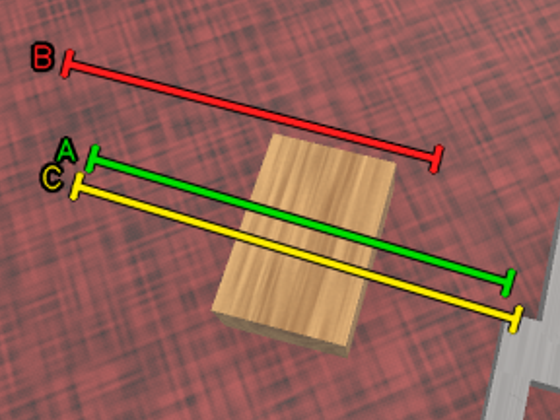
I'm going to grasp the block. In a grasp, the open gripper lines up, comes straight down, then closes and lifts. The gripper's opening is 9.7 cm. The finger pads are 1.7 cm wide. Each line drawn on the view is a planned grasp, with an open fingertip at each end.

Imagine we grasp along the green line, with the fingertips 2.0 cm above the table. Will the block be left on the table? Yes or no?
Yes
